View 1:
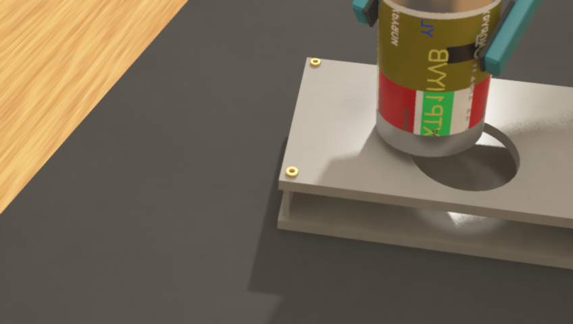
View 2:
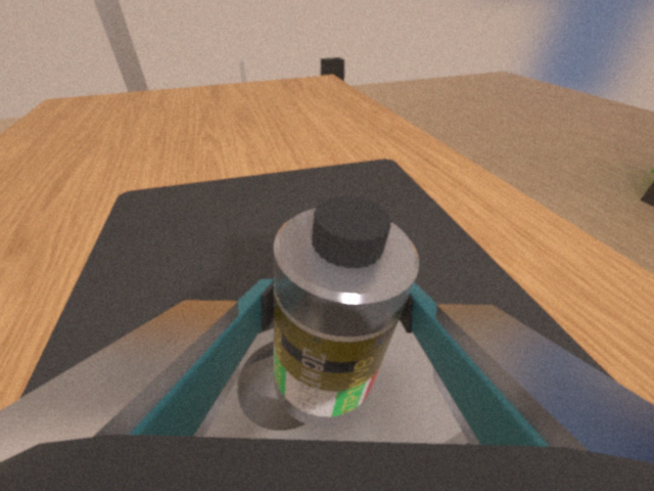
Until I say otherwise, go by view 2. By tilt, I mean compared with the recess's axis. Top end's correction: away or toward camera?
away

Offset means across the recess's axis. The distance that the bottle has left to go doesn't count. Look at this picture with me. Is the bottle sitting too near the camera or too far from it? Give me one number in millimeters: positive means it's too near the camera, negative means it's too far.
+5.1 mm

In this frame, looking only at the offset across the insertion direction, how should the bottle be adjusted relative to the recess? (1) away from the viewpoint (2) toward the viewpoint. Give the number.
1

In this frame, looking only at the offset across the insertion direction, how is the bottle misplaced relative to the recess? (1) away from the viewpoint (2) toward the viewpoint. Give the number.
2

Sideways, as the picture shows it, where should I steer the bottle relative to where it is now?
Further left

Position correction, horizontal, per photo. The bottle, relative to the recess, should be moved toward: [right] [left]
Left

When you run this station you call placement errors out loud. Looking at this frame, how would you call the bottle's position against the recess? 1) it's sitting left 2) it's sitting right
2

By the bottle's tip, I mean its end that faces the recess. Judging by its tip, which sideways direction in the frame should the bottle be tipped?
Right
